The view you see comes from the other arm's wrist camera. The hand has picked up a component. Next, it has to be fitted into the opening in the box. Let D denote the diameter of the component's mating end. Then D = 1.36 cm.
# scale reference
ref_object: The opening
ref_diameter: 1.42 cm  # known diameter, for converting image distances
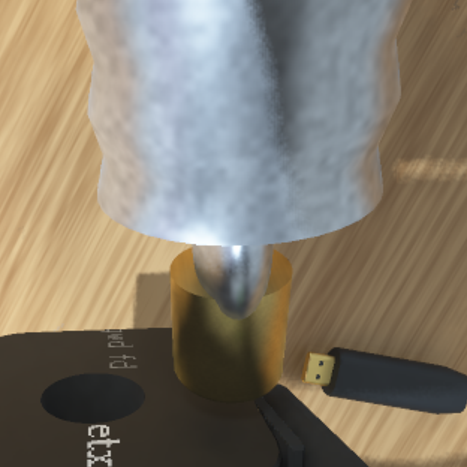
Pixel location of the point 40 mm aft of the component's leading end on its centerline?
(236, 21)

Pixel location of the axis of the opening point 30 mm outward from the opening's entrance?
(84, 171)

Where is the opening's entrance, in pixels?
(92, 396)

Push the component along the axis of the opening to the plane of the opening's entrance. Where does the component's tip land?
(225, 403)

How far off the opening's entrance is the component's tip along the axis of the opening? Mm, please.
5.1 mm

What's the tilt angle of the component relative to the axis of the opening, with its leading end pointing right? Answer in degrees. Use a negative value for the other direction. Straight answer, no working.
3

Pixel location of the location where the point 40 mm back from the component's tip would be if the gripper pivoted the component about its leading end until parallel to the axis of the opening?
(242, 23)

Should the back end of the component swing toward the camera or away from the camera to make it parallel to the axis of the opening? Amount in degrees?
Away, 15 degrees

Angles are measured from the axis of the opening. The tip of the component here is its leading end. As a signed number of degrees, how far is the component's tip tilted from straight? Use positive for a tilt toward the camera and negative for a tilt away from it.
-15°

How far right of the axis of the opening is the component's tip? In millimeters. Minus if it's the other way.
17.6

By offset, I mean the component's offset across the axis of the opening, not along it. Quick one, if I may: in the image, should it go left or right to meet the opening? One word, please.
left

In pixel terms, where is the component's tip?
(226, 367)

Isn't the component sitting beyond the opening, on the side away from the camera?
No
